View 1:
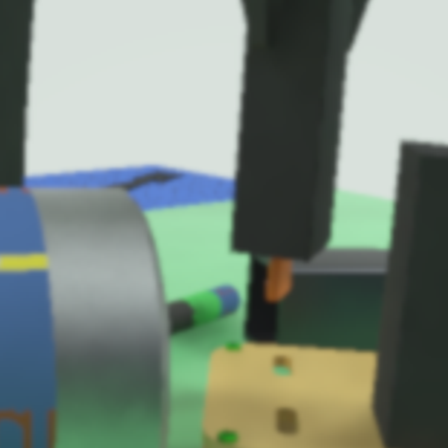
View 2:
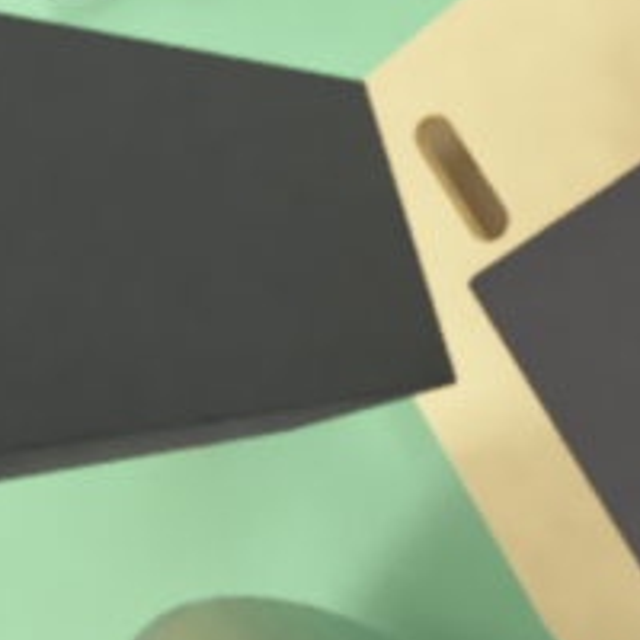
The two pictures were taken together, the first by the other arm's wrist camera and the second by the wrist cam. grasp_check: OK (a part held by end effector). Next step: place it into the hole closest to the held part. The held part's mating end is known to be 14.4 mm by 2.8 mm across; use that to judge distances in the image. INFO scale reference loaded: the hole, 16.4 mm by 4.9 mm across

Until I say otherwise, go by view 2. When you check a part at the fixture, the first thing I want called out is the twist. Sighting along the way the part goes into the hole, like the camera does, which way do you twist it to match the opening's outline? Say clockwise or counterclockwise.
counterclockwise
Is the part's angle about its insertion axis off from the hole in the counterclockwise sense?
No.
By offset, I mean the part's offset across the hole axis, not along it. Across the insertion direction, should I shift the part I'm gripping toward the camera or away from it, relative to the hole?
I should shift it away from the camera.
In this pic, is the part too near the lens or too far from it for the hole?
Too near
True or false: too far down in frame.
True
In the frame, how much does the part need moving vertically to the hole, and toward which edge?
9 mm, toward the top edge
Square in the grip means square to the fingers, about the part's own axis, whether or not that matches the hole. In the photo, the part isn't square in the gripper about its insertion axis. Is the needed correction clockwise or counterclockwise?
Clockwise
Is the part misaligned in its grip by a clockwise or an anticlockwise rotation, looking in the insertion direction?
Anticlockwise
